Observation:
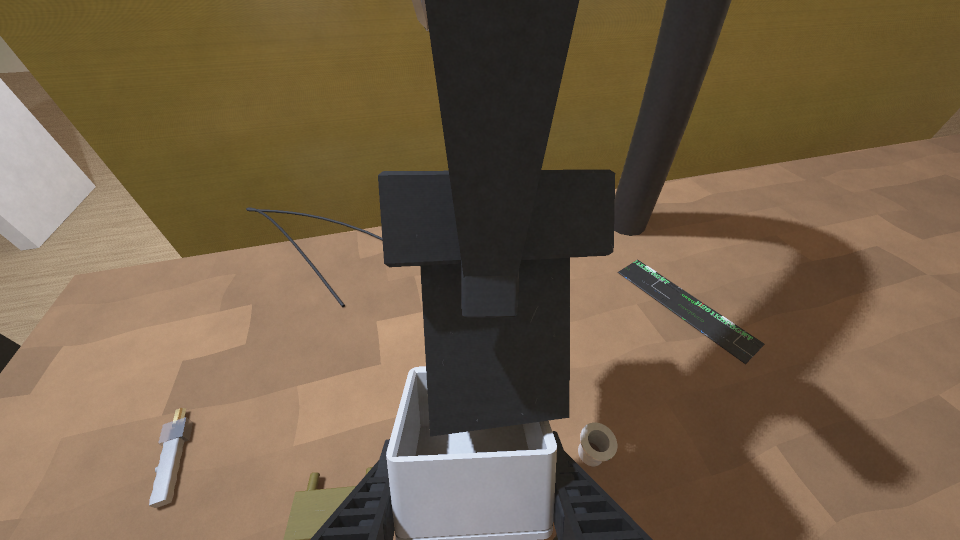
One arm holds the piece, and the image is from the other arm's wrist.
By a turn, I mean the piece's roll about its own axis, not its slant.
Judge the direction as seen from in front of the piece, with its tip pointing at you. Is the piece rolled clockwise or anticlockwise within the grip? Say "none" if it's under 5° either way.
clockwise
